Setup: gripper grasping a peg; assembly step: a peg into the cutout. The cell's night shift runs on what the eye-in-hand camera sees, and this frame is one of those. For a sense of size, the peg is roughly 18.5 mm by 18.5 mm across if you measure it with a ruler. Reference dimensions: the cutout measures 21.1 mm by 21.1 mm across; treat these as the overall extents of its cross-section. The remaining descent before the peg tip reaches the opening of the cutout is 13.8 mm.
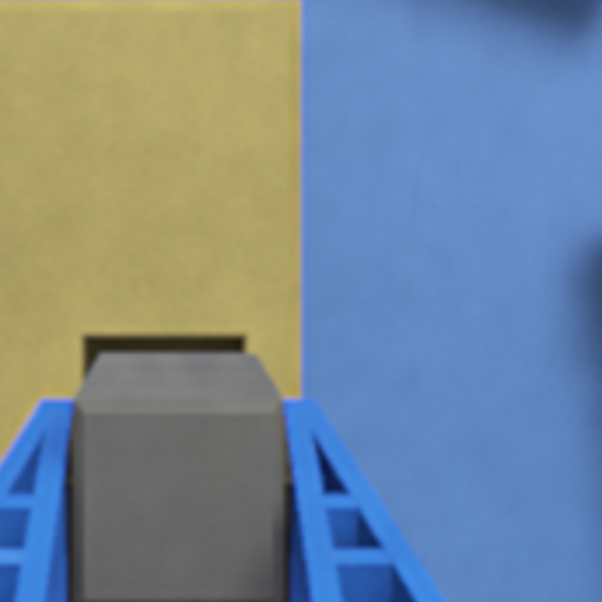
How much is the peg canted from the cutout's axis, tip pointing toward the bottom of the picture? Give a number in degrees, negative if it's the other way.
-0.1

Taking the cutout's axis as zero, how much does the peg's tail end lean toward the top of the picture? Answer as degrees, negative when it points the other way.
-0.1

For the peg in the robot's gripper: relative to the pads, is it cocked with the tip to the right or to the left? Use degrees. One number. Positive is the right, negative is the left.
0.0
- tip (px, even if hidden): [178, 430]
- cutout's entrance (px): [164, 417]
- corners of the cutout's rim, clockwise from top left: [81, 334], [247, 334], [247, 500], [81, 500]
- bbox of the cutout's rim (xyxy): [81, 334, 247, 500]
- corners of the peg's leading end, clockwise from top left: [110, 362], [246, 362], [247, 499], [110, 499]
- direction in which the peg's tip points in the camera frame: [0.00, 0.00, 1.00]
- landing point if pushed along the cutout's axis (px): [178, 418]
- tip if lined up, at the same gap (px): [163, 429]
